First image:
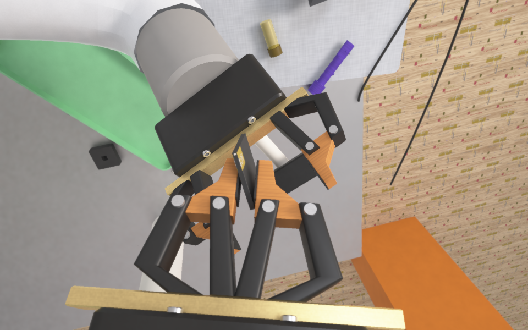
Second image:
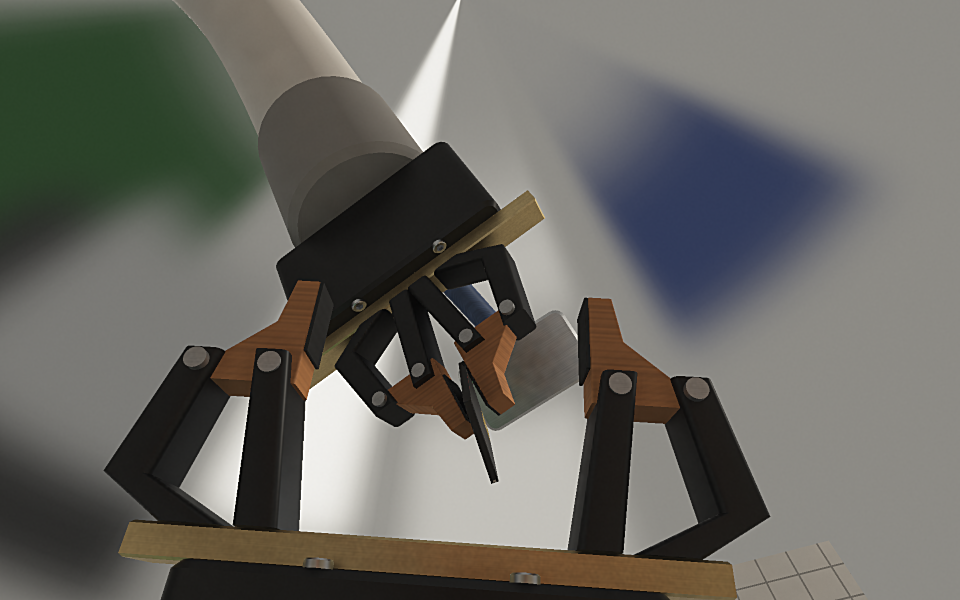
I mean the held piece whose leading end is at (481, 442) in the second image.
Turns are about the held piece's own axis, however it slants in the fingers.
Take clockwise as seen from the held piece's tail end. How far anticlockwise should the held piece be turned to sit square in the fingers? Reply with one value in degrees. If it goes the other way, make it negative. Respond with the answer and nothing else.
-18.3
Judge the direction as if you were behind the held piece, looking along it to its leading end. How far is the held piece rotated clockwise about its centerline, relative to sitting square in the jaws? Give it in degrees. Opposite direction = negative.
-18.3
